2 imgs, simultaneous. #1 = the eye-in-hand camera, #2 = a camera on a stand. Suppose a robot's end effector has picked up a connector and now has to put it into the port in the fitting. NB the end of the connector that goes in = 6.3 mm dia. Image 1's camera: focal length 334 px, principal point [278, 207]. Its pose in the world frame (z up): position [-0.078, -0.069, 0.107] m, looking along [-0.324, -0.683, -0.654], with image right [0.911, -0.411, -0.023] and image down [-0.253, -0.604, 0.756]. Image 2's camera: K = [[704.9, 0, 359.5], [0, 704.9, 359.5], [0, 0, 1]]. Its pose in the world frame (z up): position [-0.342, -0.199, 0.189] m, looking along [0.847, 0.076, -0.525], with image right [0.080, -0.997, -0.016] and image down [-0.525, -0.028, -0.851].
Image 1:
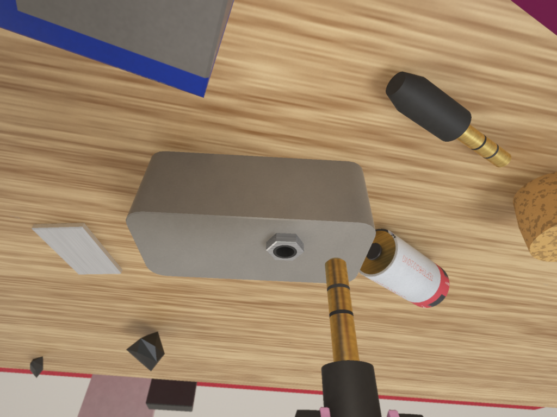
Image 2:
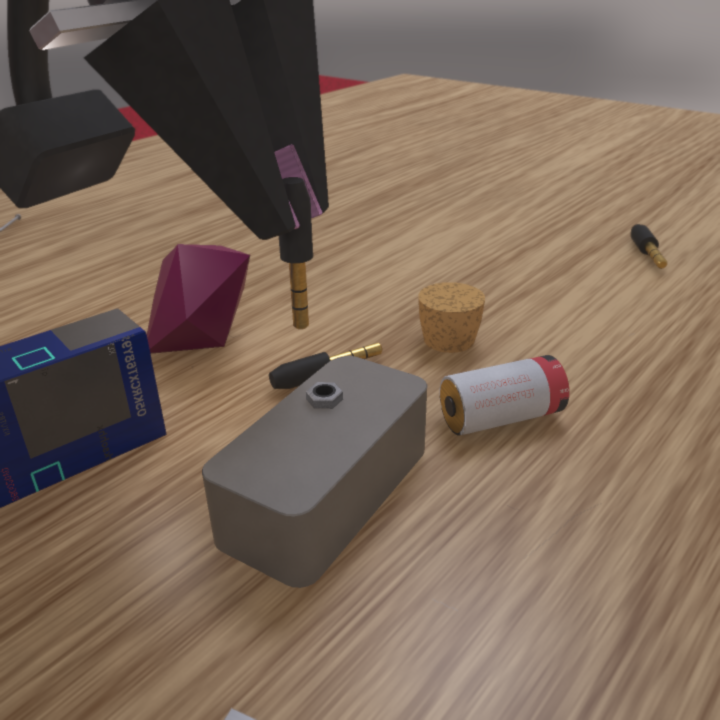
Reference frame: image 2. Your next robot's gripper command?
Move the connector 7.5 mm right and 23.0 mm to the near side. Then guide it straight in.
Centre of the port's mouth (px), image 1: [284, 251]
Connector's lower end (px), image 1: [335, 261]
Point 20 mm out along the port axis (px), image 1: [284, 302]
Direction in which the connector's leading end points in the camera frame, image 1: [0.01, -0.76, 0.65]
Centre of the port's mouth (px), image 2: [324, 390]
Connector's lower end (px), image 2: [301, 326]
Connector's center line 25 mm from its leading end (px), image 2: [297, 269]
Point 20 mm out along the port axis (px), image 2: [321, 345]
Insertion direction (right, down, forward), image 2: [0.02, 0.85, 0.53]
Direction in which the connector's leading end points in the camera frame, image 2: [0.01, 0.85, 0.52]
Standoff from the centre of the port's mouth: 15.7 mm
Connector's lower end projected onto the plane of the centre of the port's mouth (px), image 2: [303, 360]
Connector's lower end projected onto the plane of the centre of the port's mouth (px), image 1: [331, 220]
